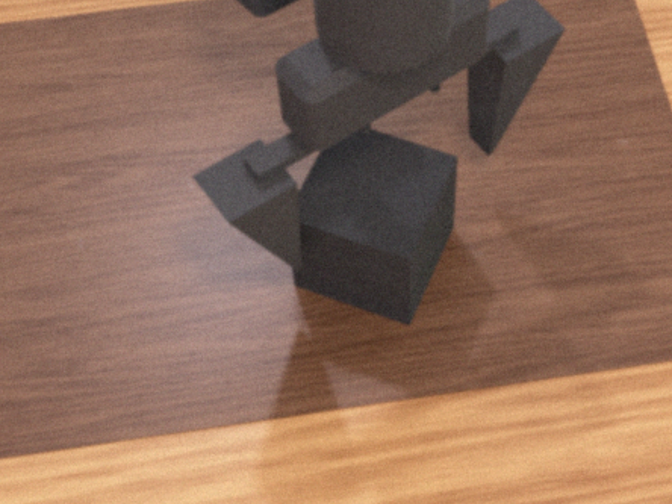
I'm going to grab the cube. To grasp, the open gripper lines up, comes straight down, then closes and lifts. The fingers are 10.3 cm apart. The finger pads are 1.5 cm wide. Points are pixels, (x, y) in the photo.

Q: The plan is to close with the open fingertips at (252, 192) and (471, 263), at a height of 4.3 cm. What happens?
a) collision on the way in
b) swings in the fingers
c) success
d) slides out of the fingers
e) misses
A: c
